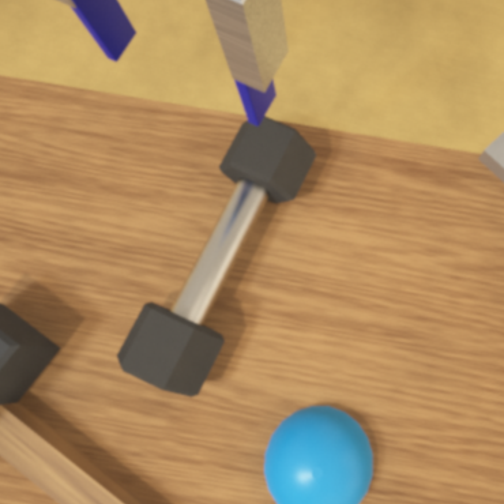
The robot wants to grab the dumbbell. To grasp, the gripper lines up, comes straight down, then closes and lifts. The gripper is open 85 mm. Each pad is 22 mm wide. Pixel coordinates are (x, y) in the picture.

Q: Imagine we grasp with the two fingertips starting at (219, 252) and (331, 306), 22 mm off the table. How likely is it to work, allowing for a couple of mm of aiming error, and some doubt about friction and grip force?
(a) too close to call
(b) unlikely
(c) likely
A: b
